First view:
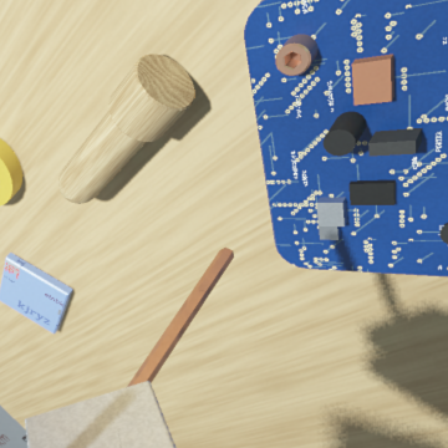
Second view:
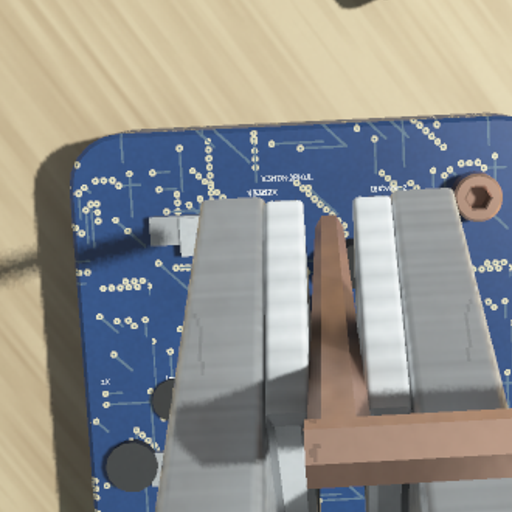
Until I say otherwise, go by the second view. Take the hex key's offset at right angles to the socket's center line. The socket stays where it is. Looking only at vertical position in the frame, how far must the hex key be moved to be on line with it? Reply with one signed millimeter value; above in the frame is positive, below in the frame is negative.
-0.9 mm
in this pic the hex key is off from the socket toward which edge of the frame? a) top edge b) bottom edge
a
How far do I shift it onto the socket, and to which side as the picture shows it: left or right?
22.0 mm to the right
